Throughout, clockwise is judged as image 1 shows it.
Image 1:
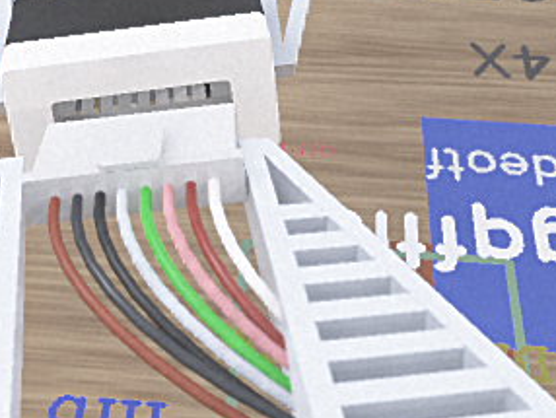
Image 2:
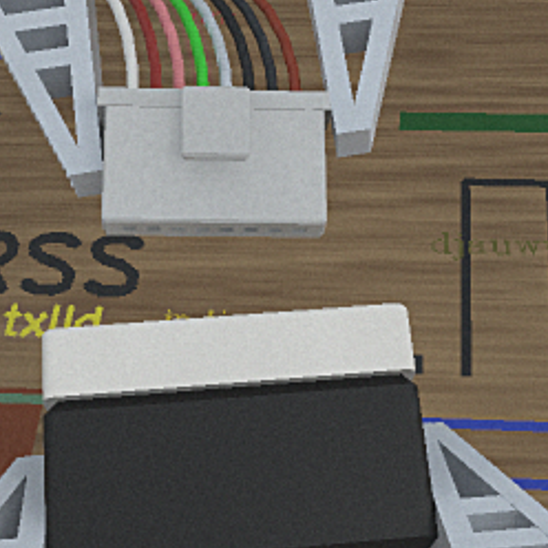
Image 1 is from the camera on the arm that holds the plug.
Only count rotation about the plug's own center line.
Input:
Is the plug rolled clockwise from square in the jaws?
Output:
No
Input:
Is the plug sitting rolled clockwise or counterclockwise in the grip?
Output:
Counterclockwise
